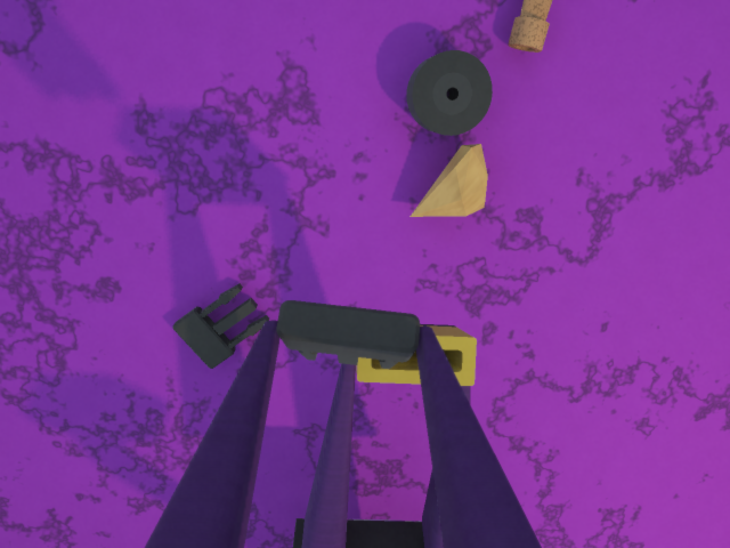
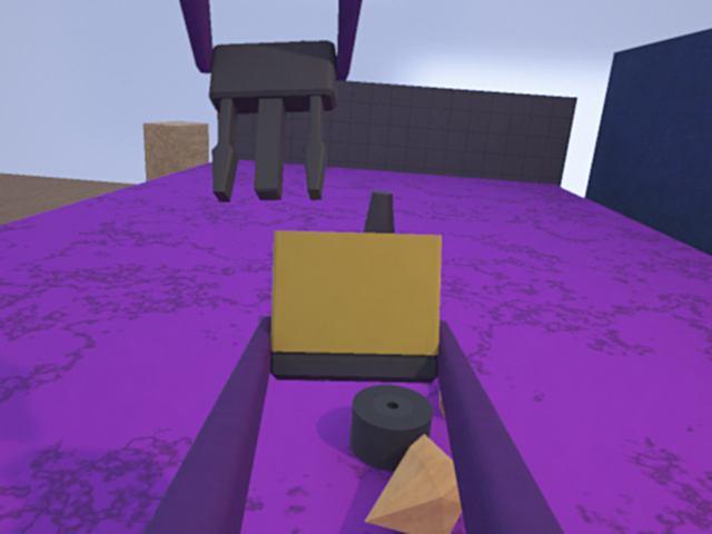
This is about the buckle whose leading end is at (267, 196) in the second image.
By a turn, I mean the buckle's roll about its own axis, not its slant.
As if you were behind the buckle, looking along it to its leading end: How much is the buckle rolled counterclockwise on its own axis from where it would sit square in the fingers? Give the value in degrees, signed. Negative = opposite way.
-5
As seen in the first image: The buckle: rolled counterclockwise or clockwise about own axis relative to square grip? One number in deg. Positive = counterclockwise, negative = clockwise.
-5
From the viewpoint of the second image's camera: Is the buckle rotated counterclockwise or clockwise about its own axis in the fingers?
counterclockwise
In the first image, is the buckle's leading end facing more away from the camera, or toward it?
away
